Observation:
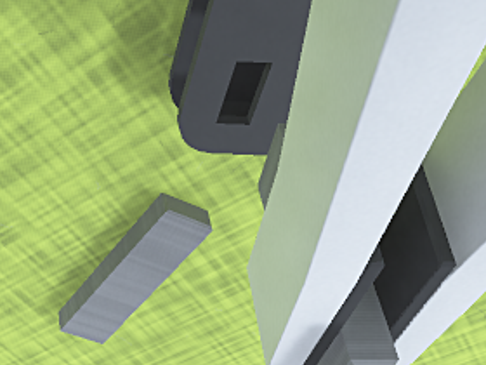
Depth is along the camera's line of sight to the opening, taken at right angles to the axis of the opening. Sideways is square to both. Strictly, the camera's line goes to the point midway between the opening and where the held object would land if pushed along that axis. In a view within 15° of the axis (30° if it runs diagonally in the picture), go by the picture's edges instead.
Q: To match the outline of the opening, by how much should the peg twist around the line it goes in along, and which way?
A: Clockwise, 4°.
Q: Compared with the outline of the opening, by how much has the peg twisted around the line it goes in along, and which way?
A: Anticlockwise, 4°.
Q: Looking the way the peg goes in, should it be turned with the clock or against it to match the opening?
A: With it
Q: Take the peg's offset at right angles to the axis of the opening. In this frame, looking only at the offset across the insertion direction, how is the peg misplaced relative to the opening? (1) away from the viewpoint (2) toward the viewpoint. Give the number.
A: 2
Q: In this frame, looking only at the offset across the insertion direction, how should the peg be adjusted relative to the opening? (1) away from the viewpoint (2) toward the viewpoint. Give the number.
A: 1
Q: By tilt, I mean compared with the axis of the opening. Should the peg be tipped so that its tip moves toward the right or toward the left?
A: Its tip should move toward the left.
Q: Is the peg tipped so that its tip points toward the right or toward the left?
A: Its tip points toward the right.
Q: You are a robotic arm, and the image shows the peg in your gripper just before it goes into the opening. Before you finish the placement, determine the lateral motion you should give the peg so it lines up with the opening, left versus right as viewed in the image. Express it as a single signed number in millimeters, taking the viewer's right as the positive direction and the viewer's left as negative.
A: -4.0 mm
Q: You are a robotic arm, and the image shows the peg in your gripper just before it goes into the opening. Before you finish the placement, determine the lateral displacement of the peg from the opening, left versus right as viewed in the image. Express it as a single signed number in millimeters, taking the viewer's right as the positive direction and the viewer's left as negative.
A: +4.0 mm
